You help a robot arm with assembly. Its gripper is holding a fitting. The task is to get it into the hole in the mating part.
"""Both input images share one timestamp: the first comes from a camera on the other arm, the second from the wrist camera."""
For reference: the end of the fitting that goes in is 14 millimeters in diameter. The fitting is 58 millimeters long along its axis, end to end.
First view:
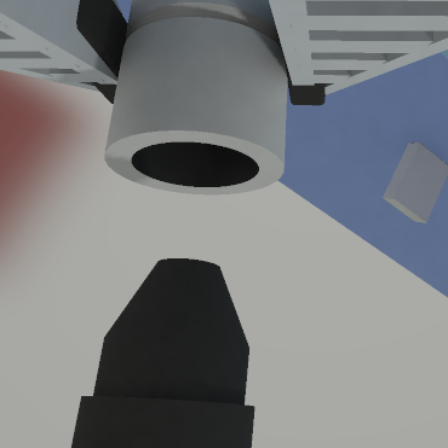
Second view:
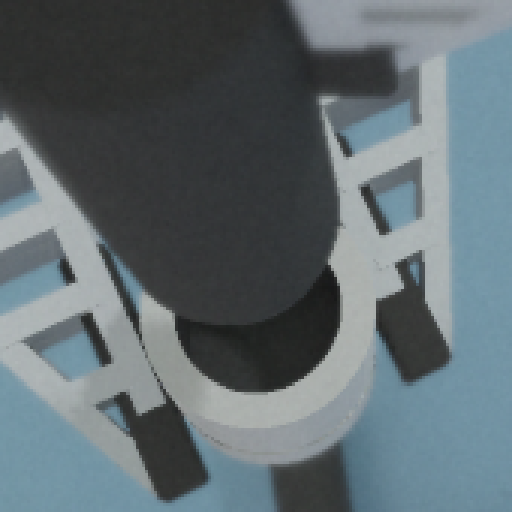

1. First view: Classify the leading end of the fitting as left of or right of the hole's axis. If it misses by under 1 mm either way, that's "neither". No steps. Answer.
neither
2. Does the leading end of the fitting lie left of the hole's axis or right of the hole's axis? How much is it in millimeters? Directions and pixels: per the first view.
0 mm
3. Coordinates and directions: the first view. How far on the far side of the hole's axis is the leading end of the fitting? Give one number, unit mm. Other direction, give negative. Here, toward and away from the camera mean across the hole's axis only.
-1
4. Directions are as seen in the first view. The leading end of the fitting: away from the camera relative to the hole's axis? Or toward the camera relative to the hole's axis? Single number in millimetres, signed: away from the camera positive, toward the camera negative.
-1
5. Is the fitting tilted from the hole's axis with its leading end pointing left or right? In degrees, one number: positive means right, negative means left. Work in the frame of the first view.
2
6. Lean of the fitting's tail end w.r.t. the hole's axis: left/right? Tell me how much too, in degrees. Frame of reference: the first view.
Left, 2 degrees
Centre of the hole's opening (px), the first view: (196, 166)
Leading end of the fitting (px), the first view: (189, 265)
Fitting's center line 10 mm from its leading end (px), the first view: (174, 370)
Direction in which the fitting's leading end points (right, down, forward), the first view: [0.05, -0.88, 0.47]
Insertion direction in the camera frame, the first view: [0.01, -0.88, 0.47]
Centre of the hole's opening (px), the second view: (258, 308)
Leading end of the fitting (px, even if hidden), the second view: (248, 256)
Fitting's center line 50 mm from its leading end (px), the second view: (136, 12)
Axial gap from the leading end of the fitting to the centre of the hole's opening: 11 mm
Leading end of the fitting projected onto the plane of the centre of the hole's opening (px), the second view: (258, 290)
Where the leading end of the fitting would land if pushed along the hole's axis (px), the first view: (199, 162)
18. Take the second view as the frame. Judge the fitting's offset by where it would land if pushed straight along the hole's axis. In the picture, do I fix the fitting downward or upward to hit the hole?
Fix it downward in the picture.
